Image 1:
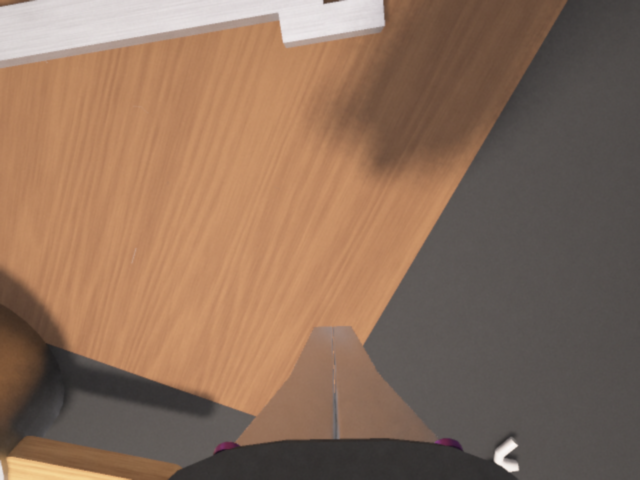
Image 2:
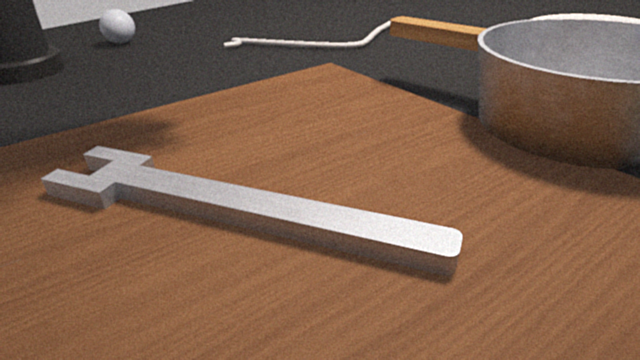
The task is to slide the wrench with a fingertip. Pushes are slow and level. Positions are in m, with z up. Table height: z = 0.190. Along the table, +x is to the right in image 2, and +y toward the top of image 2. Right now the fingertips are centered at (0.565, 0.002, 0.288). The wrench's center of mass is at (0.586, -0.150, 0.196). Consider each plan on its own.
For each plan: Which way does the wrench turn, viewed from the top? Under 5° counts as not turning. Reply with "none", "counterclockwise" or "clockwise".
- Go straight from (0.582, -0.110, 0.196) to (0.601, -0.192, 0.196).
clockwise
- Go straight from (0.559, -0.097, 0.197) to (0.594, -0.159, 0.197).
none
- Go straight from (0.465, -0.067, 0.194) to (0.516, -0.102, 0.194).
none
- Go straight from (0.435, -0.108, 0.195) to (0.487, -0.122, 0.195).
none
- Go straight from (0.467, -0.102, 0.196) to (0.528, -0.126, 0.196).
none
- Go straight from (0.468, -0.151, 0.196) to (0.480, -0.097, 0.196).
clockwise
